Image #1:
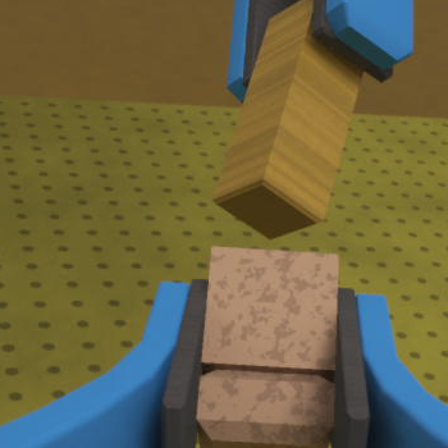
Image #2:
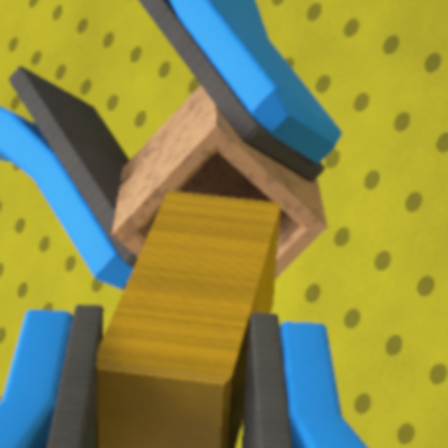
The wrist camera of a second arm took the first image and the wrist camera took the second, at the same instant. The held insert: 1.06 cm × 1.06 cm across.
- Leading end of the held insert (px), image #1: [266, 213]
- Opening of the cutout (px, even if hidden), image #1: [273, 280]
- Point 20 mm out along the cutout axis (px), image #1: [281, 150]
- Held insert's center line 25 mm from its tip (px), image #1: [311, 61]
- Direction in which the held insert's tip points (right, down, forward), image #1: [-0.24, 0.90, -0.36]
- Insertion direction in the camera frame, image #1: [-0.04, 0.92, -0.40]
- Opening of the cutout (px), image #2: [219, 231]
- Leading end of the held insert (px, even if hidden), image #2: [222, 245]
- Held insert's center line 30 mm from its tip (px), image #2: [163, 418]
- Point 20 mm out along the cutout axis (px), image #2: [221, 307]
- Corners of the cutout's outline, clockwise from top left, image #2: [217, 151], [301, 228], [222, 306], [138, 233]
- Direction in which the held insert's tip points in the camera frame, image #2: [0.15, -0.54, 0.83]
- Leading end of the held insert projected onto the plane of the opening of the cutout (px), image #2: [221, 213]
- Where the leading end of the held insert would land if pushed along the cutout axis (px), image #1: [262, 275]
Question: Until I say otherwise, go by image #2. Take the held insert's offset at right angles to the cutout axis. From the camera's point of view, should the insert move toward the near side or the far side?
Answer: Toward the far side.
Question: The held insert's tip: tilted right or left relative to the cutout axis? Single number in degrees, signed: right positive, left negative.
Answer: +10
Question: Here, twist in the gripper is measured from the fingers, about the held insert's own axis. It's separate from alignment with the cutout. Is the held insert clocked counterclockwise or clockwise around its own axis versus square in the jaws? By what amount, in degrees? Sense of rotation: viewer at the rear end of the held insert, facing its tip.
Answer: Counterclockwise, 1°
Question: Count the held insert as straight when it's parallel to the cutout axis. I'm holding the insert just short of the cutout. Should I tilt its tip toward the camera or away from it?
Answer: Away from the camera.
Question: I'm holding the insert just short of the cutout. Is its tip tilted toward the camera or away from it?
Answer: Toward the camera.
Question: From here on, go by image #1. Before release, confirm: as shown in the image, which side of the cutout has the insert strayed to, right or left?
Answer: Left
